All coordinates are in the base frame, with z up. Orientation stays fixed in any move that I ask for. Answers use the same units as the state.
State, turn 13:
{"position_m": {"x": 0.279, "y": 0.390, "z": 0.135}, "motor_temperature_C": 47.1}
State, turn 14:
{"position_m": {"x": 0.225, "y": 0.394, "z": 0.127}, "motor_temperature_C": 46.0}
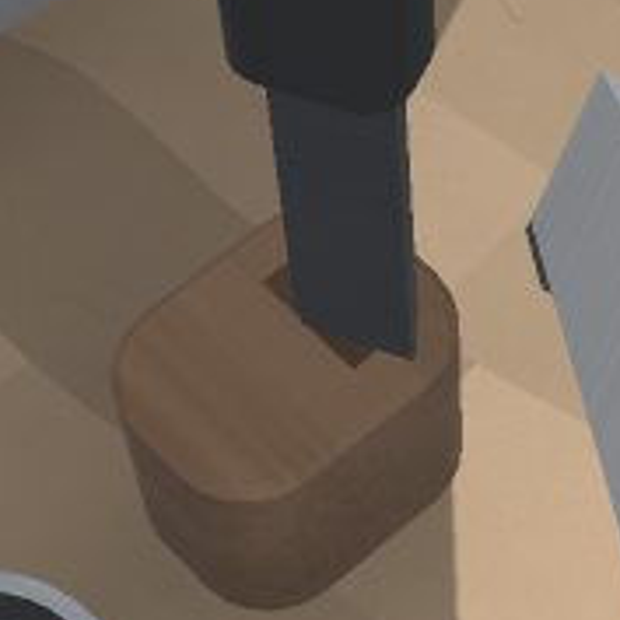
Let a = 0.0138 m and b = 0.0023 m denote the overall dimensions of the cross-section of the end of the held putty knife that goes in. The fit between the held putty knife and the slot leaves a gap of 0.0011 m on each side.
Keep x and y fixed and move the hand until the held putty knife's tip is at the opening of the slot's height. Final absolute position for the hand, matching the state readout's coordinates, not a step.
{"x": 0.225, "y": 0.394, "z": 0.118}
